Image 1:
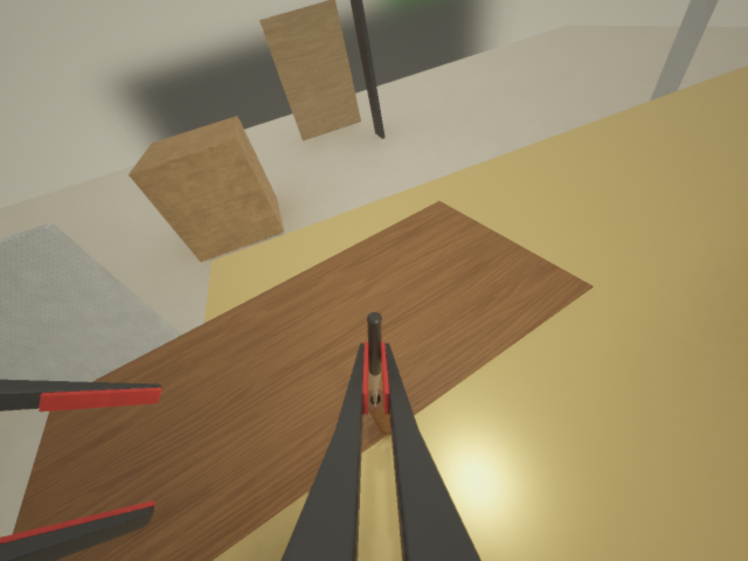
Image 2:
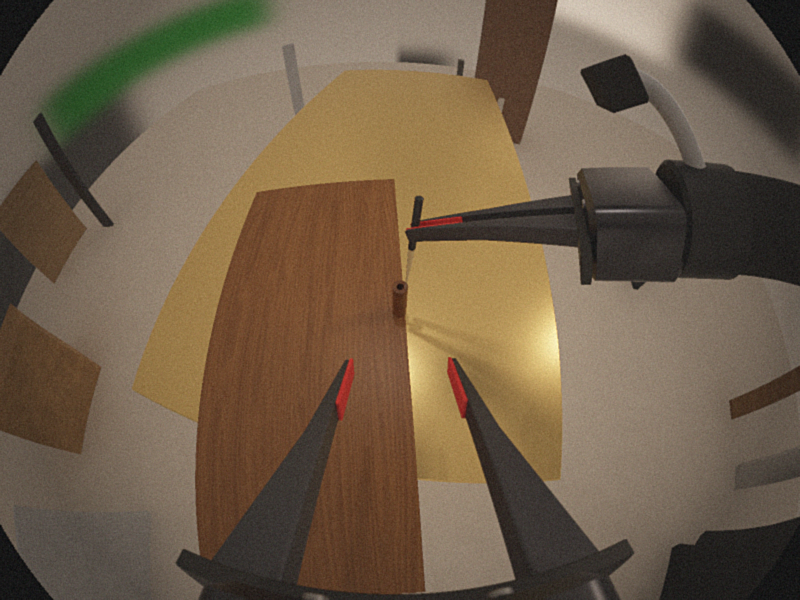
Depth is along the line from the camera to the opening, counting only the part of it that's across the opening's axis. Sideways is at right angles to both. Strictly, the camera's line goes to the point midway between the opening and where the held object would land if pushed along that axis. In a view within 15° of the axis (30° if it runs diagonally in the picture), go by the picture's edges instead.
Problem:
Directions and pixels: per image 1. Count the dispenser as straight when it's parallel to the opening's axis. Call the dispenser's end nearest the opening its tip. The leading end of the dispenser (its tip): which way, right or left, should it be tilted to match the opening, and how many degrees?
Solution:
Right, 10°

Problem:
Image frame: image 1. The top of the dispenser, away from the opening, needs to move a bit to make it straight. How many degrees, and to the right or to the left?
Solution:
10° to the left

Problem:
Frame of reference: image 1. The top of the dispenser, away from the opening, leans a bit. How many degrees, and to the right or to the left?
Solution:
10° to the right

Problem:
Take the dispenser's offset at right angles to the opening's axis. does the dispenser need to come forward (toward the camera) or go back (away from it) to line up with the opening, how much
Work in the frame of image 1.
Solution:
back, 5.0 mm
